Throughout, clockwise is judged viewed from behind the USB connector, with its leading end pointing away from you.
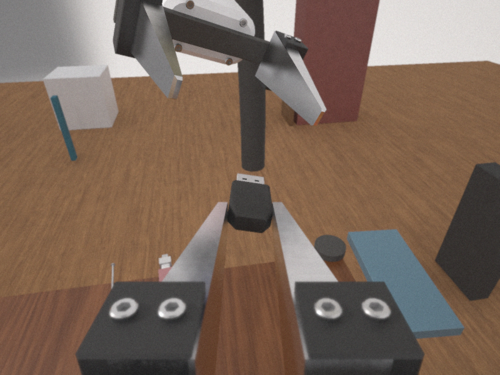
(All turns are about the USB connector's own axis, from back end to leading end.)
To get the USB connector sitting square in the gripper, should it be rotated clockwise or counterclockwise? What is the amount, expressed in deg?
counterclockwise, 9°
